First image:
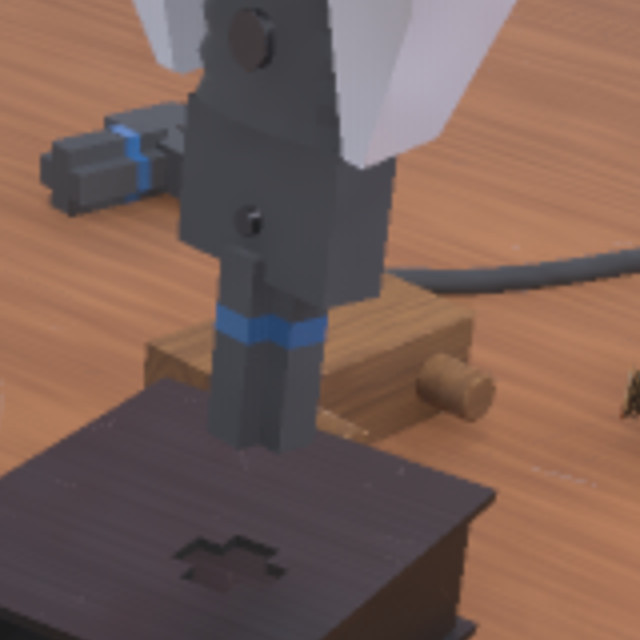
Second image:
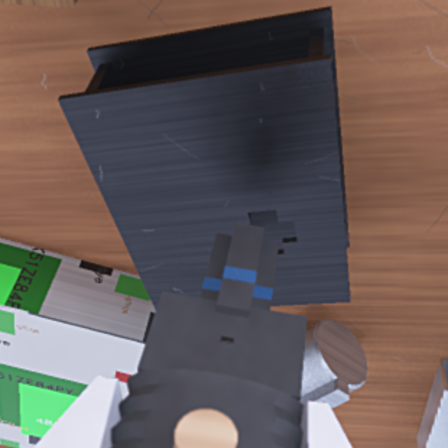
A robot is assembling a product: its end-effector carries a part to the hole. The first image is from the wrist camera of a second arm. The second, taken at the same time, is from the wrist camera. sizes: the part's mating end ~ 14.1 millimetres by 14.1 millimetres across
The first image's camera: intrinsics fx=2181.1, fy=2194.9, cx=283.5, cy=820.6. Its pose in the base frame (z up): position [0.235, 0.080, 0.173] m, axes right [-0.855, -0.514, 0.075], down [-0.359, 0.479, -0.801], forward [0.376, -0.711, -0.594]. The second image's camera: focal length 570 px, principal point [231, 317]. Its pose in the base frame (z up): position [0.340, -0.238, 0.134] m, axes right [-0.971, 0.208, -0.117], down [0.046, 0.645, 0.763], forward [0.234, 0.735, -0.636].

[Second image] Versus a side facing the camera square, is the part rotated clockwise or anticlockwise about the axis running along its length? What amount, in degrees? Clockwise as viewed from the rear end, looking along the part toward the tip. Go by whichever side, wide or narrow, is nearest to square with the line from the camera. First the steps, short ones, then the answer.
Across its tip, its midline runs from [217, 243] to [275, 253]
Square to the camera, that would run from [217, 243] to [275, 254]
So it's rolled about 2° anticlockwise
Answer: Anticlockwise, 2 deg

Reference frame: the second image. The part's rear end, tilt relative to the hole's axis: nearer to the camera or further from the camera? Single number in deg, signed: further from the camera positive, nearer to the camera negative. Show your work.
If it were straight, the part would be seen about 43° from end-on
It's seen about 40° from end-on
Its rear end leans 43 - 40 = 3° nearer to the camera, so its tip points further from the camera
Answer: -3

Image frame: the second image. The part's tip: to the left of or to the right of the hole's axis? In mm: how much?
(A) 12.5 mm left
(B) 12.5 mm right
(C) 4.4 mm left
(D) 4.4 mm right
C

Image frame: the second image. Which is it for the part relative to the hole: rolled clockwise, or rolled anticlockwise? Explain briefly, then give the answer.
Across its tip, its midline runs from [217, 243] to [275, 253]
Matched to the hole, that would run from [217, 250] to [275, 246]
So it's rolled about 17° clockwise
Answer: Clockwise

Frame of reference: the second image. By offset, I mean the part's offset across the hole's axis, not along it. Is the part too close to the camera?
Yes.

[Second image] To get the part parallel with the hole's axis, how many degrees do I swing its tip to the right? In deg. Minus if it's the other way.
-2

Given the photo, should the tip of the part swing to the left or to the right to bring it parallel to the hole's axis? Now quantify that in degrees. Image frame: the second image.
Left, 2 deg
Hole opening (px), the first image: [230, 563]
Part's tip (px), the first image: [261, 431]
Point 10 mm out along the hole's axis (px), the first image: [234, 497]
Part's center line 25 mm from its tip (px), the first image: [278, 249]
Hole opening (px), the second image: [266, 233]
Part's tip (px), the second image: [246, 248]
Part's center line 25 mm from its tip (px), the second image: [230, 330]
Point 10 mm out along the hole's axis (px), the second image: [263, 261]
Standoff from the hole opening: 15.3 mm
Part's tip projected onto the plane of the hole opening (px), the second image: [252, 205]
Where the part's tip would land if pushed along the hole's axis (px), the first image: [253, 532]

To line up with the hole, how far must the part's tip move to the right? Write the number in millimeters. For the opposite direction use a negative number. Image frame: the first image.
-2.9

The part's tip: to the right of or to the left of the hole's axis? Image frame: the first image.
Right
